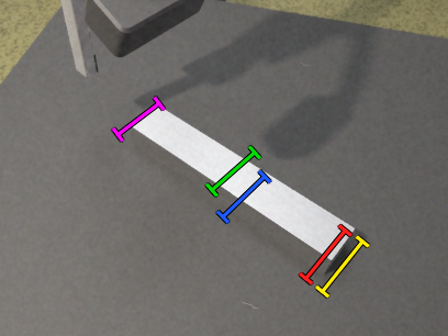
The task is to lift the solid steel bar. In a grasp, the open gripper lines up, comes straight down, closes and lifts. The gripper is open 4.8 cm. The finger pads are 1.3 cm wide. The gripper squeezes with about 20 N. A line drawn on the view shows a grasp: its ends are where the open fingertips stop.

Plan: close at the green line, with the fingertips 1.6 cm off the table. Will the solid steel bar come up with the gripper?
Yes
